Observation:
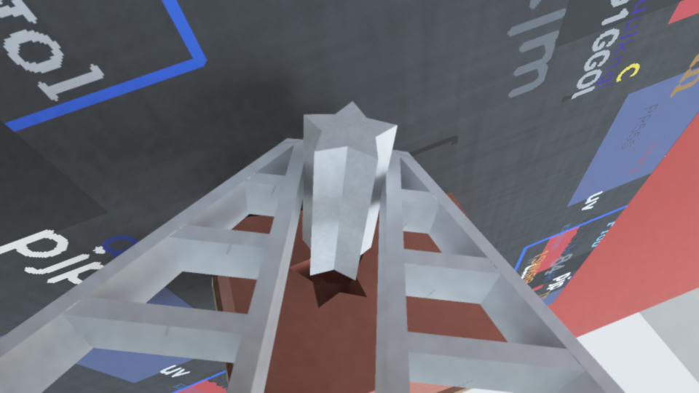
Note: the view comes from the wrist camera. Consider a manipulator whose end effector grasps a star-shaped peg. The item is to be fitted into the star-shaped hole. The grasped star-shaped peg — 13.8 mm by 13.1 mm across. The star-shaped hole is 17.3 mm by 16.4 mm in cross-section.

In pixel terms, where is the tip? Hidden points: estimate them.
[335, 252]

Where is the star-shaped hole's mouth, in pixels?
[331, 271]

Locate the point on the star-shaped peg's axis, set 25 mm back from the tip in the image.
[346, 154]

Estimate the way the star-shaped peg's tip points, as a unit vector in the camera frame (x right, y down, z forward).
[-0.09, 0.69, 0.72]

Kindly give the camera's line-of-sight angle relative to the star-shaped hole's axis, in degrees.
34°

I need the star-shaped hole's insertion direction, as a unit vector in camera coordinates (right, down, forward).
[-0.23, 0.66, 0.71]

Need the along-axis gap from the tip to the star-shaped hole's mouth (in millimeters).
7.3 mm

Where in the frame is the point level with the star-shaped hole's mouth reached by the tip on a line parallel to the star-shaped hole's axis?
[328, 272]

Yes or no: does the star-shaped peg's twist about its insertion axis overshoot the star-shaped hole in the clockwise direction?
Yes

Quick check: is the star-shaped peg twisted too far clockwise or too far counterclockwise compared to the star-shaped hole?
clockwise

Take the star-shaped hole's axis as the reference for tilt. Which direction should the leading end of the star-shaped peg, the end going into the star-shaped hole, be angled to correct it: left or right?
left

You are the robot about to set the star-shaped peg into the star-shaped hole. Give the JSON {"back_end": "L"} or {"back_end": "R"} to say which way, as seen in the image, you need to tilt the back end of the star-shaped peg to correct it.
{"back_end": "R"}

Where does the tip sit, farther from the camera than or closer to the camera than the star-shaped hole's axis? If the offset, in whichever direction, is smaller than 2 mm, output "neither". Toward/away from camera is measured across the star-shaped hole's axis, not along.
neither

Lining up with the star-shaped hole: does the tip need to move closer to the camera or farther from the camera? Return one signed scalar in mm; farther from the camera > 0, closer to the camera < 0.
0.5
